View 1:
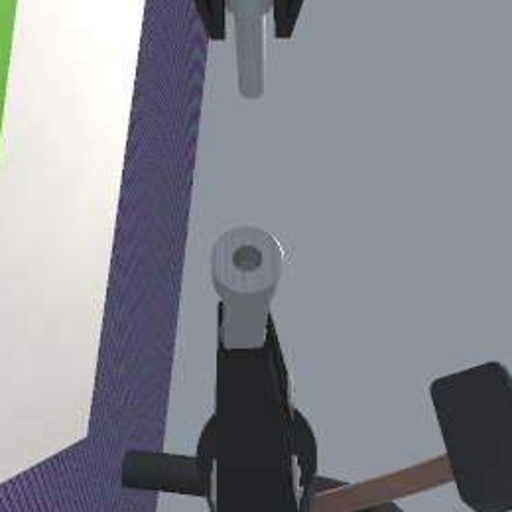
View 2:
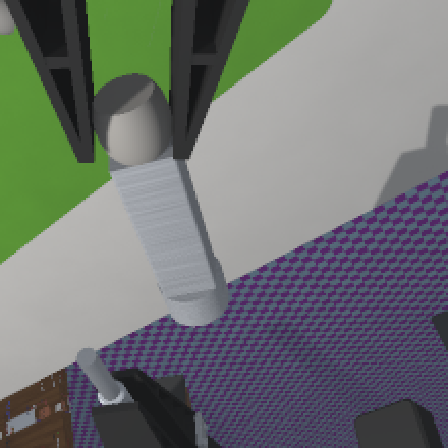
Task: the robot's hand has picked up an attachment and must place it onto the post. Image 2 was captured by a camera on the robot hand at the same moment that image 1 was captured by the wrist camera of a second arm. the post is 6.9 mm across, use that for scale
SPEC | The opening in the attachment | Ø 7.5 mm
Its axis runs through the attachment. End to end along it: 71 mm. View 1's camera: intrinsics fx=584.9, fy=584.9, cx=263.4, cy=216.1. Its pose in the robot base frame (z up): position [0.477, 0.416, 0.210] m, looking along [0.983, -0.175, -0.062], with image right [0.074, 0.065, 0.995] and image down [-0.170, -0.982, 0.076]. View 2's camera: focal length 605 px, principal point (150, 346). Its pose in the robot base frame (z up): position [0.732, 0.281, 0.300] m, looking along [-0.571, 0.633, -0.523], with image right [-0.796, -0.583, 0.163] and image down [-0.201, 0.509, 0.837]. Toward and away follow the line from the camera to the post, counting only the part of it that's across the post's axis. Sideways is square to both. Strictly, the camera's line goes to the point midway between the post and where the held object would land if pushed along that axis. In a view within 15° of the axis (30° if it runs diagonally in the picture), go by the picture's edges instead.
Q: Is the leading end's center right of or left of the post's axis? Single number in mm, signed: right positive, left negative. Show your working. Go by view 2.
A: Leading end at (198, 300), post at (86, 356)
Gap along the axis ≈ 17.3 mm
Pushed straight on, it lands at (208, 330)
Its miss has a component of 120.4 px right
Scale that way ≈ 3.07 px/mm
Offset = 120.4 / 3.07 = 39.2 mm
So: 39.2

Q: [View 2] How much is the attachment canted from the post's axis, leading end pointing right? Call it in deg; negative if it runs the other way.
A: 1

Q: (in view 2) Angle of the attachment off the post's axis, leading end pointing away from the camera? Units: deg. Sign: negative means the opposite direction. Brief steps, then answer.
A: Leading end at (198, 300)
50 mm back along its center line: (151, 173)
If it were straight, that would be at (159, 179)
The difference has a component of 9.5 px away from the camera
At about 3.09 px/mm, that's 9.5 / 3.09 = 3.1 mm
Its tail end leans asin(3.1 / 50) = 4° that way, so its leading end points toward the camera
So: -4
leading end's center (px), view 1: (247, 258)
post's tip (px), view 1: (252, 88)
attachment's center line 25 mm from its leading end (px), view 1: (245, 292)
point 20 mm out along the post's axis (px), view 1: (253, 135)
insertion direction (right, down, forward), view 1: [0.00, -0.49, -0.87]
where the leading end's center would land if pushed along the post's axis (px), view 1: (245, 225)

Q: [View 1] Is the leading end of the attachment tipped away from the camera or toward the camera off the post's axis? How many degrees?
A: toward, 2°

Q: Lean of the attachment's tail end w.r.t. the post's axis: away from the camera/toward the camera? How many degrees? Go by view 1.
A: away, 2°

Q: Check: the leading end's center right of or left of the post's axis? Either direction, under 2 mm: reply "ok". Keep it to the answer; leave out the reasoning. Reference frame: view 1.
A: left

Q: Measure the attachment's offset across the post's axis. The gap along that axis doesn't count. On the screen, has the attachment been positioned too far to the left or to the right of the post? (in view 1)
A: It has been positioned too far to the left.

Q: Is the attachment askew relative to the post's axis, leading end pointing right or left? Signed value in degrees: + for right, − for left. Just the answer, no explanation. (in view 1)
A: 3

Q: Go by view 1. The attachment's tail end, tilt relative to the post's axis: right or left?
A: left
